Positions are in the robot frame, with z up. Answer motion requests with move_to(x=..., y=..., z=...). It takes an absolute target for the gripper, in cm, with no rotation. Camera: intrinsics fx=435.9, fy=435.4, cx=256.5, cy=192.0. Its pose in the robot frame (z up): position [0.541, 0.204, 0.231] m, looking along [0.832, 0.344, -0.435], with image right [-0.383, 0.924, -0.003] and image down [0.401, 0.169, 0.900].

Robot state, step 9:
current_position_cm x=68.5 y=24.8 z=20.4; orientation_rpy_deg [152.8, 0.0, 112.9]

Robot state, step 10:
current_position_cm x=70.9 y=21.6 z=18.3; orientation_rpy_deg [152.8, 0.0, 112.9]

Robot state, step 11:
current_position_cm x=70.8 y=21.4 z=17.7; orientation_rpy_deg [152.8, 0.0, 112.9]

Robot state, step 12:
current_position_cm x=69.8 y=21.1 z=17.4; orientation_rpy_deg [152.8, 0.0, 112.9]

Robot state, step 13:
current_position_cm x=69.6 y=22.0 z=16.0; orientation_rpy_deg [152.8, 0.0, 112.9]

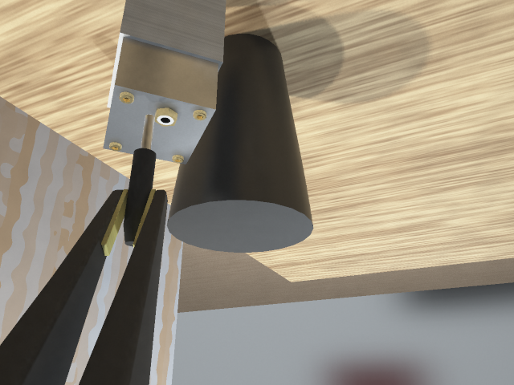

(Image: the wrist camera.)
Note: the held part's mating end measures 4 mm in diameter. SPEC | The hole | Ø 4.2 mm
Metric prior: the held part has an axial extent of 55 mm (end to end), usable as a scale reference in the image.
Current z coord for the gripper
16.0
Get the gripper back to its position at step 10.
move_to(x=70.9, y=21.6, z=18.3)
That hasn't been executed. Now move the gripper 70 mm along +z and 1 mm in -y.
move_to(x=69.6, y=21.9, z=23.0)
